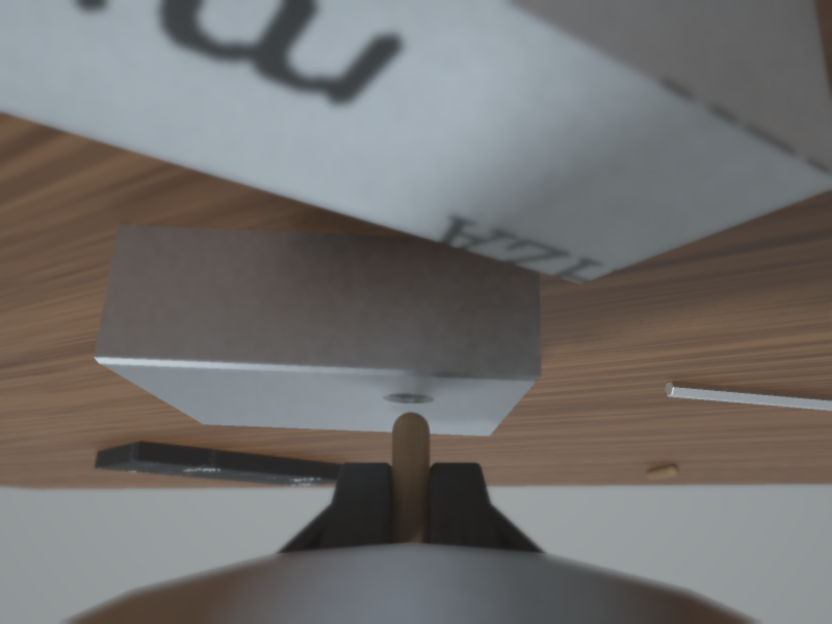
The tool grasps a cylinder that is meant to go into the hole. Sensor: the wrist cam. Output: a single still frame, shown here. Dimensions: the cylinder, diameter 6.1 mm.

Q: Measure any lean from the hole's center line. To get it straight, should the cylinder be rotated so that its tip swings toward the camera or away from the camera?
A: Toward the camera

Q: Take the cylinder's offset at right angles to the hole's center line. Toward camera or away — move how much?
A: 2 mm toward the camera.

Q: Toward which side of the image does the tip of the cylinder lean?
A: Left

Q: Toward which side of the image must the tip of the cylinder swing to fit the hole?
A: Right
